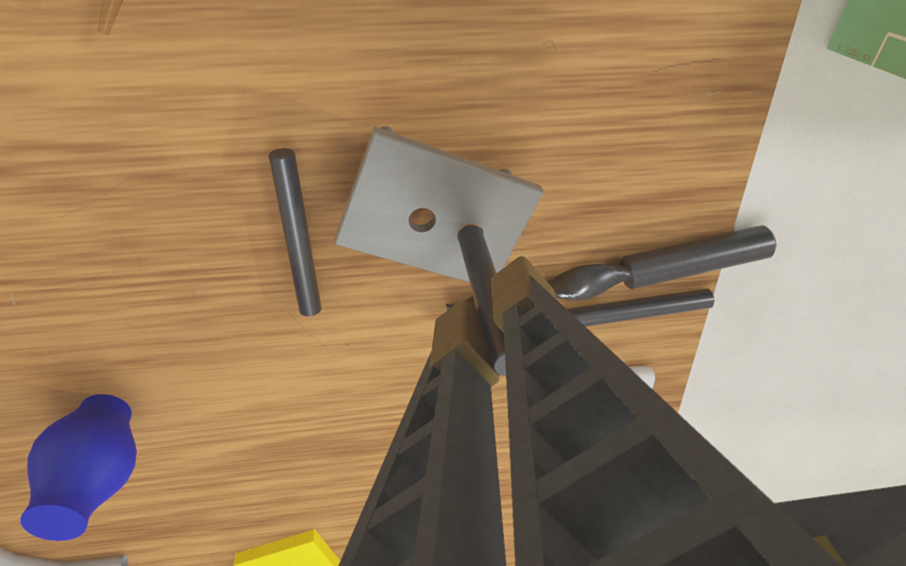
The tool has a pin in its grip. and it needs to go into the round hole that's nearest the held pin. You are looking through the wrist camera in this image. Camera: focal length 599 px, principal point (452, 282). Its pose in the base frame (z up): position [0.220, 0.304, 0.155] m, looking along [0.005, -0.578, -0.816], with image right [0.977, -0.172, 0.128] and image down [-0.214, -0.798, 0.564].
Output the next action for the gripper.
It's lined up and straight, so push it straight in.
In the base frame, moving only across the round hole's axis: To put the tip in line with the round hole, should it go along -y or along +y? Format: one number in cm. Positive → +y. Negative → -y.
-0.01
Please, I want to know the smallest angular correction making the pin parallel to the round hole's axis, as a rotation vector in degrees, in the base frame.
[0, 0, 0]
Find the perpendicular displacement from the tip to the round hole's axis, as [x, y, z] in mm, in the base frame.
[0.1, -0.1, 0.0]
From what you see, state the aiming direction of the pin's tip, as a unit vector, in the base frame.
[0.00, 0.00, -1.00]
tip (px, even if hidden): (470, 235)
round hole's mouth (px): (470, 235)
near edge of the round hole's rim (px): (467, 224)
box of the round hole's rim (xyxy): [457, 223, 483, 246]
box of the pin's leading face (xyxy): [459, 225, 481, 244]
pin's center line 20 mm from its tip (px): (482, 276)
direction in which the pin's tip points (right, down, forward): [-0.13, -0.56, 0.82]
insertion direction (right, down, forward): [-0.13, -0.56, 0.82]
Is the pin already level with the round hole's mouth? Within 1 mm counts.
yes
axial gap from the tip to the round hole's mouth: 0.01 cm
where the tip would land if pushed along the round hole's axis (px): (470, 235)
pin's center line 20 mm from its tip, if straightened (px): (482, 276)
